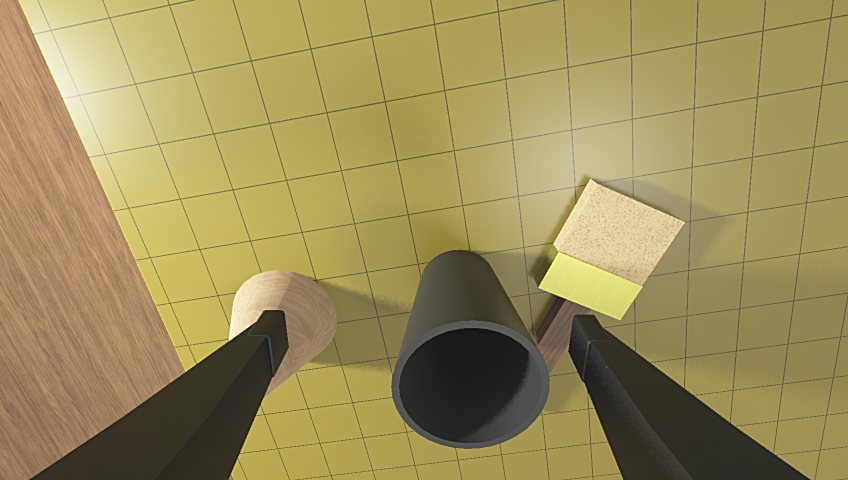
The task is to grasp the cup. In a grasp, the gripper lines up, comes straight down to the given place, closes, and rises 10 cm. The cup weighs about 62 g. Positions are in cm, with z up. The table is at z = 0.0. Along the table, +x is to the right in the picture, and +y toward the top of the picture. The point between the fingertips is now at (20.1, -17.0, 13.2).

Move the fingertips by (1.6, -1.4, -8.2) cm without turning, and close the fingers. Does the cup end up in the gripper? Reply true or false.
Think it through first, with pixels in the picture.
Open fingertips: (367, 266) and (553, 269)
Their height above the table: 5.0 cm
Way in: clear.
The fingers overlap it by 5.0 cm from their tips.
They meet a corner or a slope.
That's too steep for friction to hold.
Answer: false
